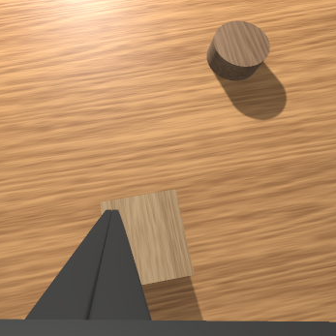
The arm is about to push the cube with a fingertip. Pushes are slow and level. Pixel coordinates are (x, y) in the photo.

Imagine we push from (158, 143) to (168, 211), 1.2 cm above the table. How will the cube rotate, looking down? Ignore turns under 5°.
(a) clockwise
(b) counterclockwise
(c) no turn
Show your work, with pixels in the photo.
In the photo, it goes mostly down.
The center of mass is at (143, 235).
The push's line passes right of the center of mass.
Pushing down, right of the center of mass, turns it clockwise.
Answer: a
